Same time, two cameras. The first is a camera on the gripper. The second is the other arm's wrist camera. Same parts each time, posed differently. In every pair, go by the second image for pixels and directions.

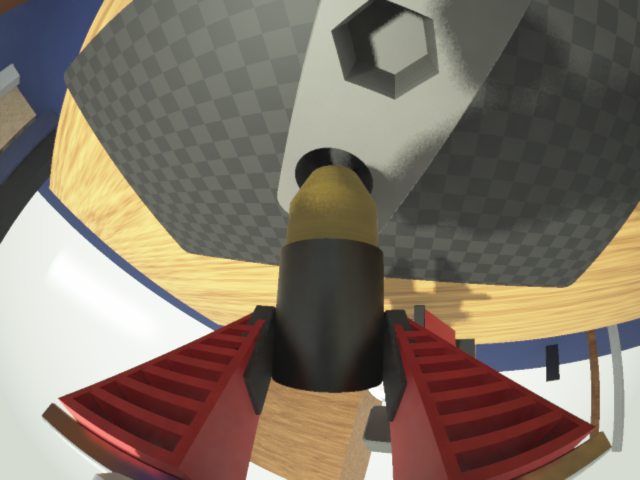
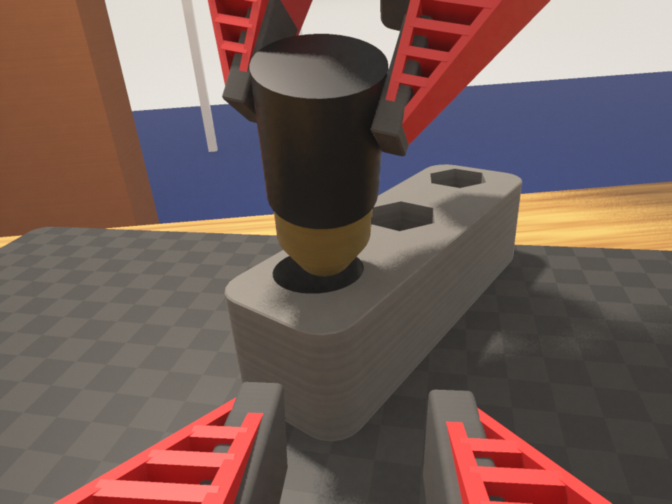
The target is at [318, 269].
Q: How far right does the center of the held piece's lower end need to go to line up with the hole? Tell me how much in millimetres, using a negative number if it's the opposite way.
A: -2.6
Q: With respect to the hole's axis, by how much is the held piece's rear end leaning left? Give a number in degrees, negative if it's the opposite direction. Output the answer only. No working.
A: -2
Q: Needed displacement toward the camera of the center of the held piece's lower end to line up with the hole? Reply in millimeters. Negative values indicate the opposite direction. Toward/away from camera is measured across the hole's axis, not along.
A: +3.0
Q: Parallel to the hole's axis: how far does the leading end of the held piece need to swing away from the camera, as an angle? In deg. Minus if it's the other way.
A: -20
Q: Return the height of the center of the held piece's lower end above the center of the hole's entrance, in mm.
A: 3.3

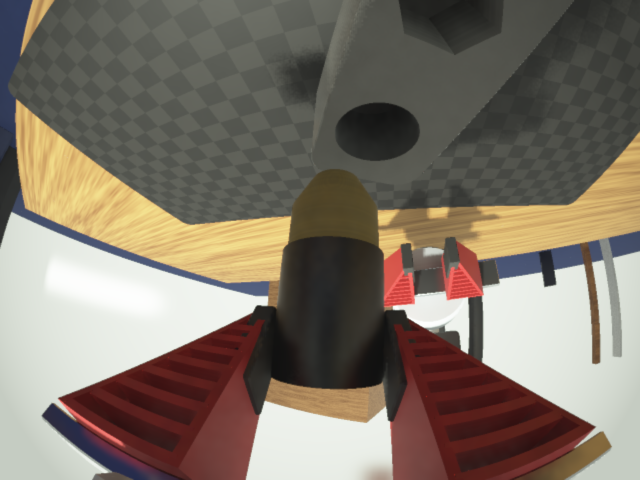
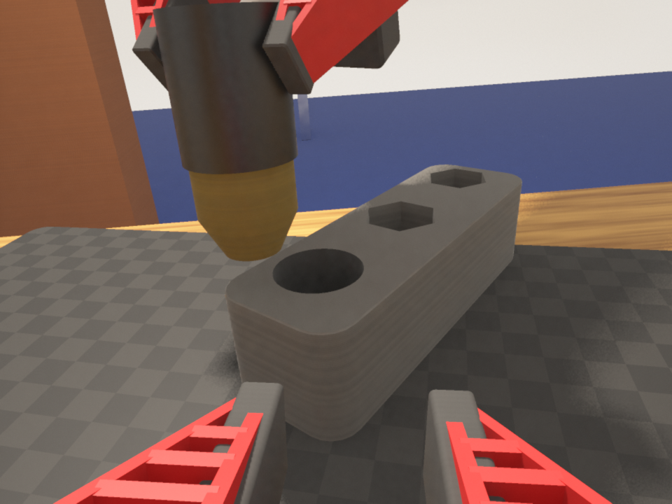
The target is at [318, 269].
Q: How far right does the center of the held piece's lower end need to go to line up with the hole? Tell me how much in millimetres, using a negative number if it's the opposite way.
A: +20.8
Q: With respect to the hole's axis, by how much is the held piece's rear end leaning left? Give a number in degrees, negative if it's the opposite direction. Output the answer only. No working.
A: -1
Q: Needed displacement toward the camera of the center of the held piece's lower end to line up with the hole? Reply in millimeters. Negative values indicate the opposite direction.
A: -4.6
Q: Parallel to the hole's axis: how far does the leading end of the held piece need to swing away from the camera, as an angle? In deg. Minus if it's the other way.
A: +2
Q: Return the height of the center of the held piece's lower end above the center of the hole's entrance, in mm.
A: 13.0

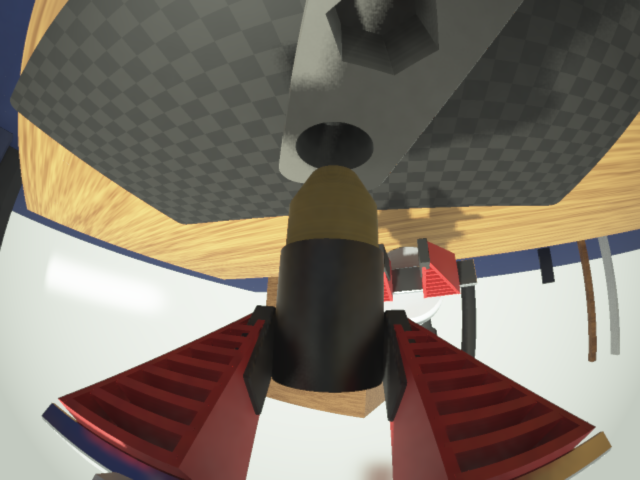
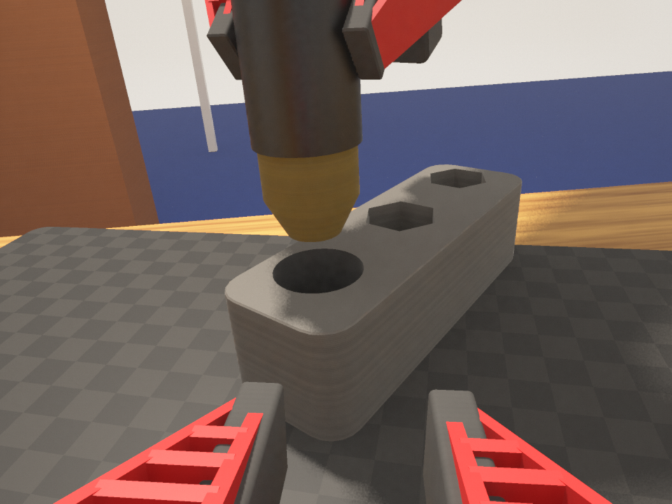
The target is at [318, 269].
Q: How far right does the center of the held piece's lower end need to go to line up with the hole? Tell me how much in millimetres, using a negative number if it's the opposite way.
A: 0.0
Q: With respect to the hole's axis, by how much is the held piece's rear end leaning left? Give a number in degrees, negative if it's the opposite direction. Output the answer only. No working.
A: 0
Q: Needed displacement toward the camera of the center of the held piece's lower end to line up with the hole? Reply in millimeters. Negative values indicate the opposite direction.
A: 0.0
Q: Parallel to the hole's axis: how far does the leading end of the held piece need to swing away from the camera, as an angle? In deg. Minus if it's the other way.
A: 0
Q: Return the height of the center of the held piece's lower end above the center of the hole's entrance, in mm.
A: 15.1

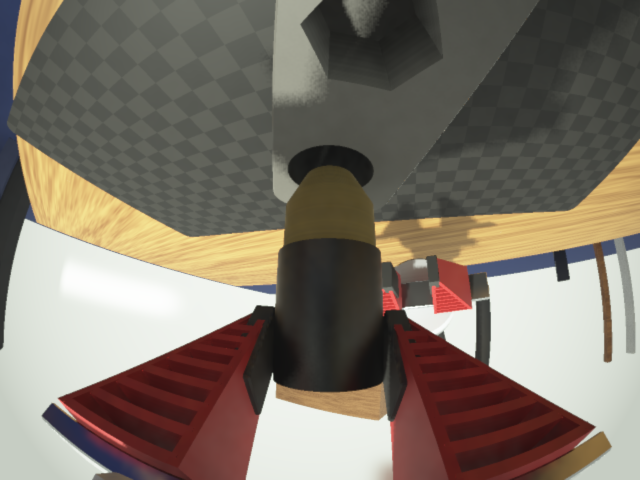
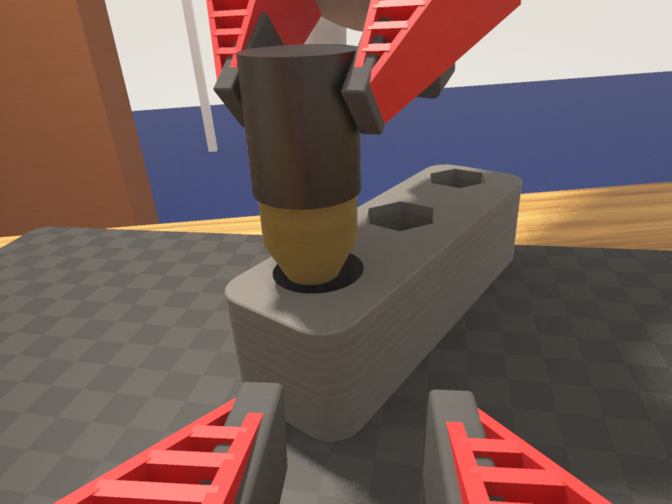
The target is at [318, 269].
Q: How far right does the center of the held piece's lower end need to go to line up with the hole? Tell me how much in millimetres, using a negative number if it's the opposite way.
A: +2.0
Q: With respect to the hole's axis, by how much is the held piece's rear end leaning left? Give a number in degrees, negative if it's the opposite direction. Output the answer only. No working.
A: -1
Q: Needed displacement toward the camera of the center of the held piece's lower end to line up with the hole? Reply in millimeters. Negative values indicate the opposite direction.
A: -2.6
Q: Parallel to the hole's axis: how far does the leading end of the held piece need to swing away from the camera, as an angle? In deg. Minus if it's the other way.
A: -1
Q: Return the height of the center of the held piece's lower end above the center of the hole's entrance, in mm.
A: 1.0

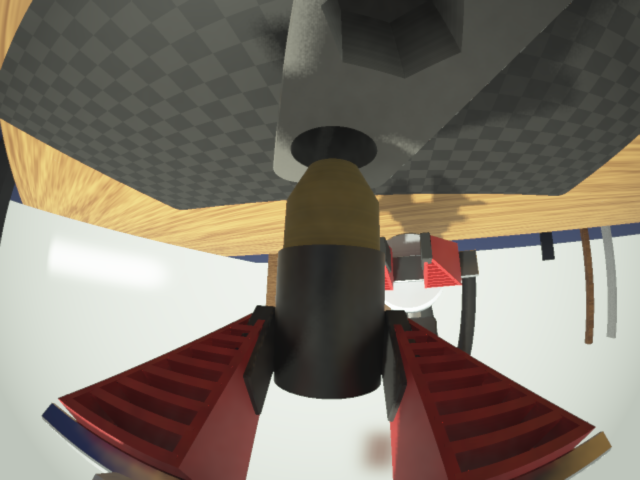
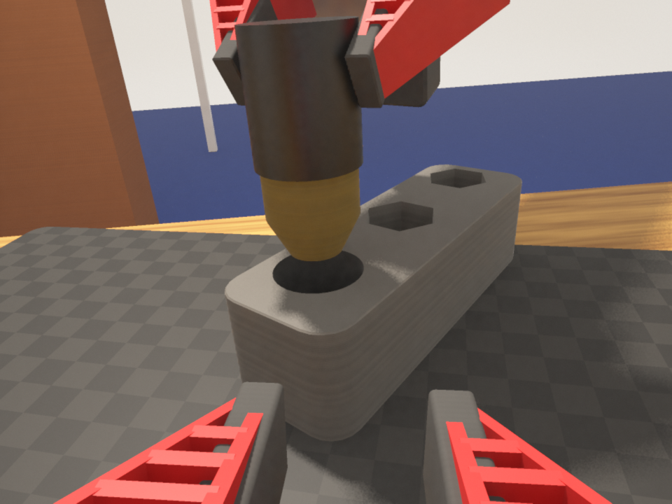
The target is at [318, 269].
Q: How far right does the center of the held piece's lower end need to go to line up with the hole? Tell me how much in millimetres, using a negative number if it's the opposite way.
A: +0.1
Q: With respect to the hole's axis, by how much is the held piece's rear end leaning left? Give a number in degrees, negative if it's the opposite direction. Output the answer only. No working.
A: 0
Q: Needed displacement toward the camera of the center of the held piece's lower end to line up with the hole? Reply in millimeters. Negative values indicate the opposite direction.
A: 0.0
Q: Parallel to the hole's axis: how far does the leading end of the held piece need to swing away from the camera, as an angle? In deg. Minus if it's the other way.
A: 0
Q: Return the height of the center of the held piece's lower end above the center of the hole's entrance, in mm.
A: 8.2
